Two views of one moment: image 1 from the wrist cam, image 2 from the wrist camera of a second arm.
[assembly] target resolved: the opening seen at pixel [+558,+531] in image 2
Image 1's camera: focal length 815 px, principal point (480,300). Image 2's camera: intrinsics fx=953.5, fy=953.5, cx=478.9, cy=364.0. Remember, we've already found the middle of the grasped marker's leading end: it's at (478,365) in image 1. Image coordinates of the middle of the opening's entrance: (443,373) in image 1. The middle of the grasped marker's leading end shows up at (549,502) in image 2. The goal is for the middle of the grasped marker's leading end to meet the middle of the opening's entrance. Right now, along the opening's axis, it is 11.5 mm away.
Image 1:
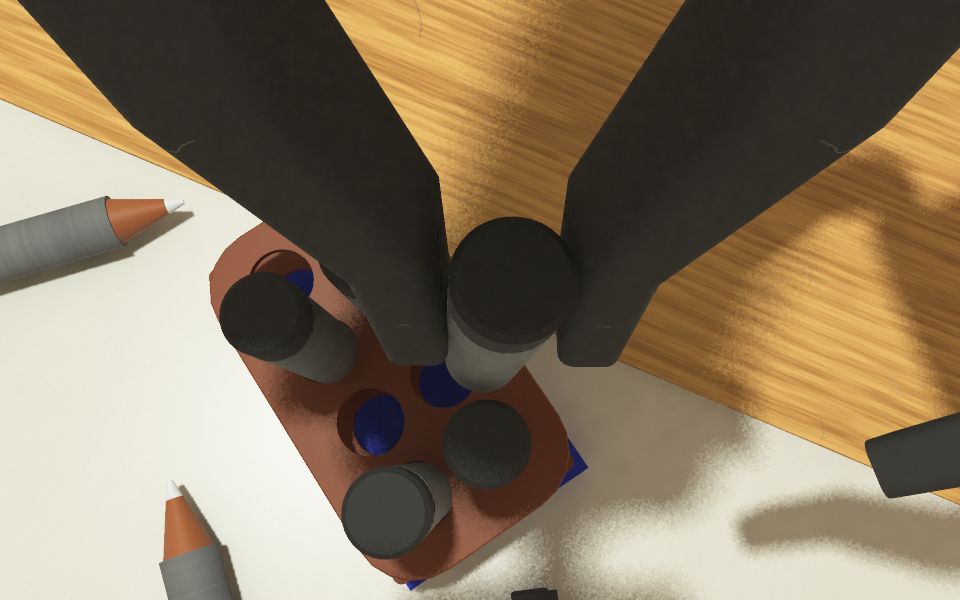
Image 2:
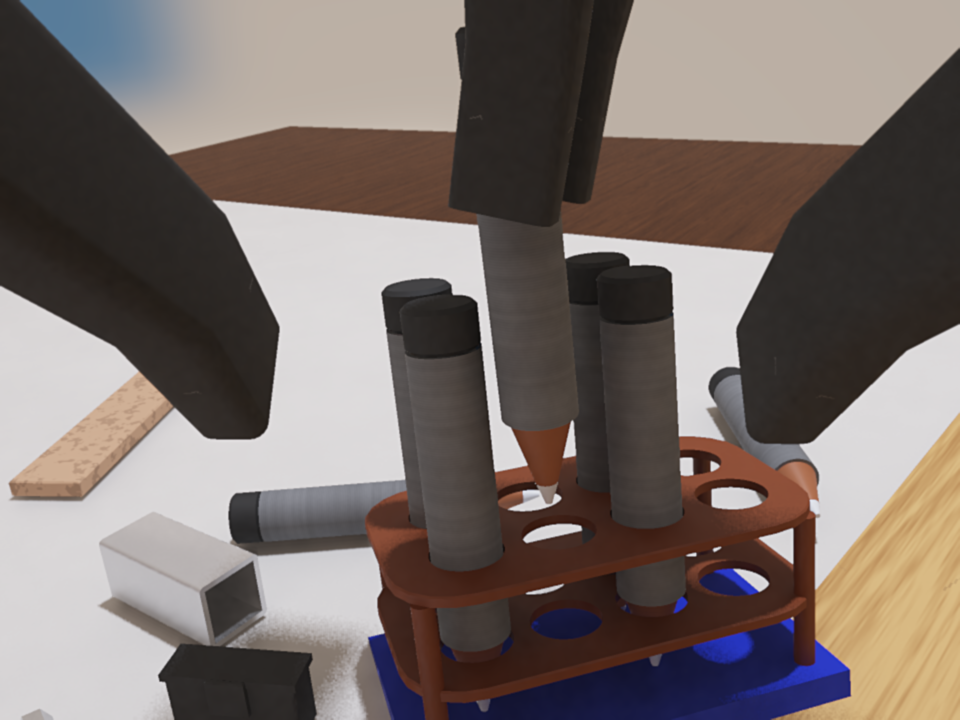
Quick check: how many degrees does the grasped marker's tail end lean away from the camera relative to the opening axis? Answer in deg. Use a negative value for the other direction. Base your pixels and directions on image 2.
-4
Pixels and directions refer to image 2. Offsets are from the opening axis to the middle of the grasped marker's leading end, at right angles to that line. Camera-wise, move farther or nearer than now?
Farther
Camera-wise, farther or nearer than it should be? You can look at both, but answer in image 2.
Nearer
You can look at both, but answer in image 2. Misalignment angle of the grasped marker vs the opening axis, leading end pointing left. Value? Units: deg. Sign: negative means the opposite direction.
-1
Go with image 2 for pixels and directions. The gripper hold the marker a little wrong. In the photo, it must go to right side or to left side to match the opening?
Right side
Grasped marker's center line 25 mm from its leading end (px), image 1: (483,352)
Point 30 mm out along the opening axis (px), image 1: (433,360)
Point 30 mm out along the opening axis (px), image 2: (548,407)
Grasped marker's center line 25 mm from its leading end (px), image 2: (537,395)
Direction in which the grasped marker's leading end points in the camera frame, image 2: [0.12, 0.93, 0.35]
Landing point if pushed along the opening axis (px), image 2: (553,551)
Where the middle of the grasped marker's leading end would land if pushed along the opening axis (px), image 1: (479,370)
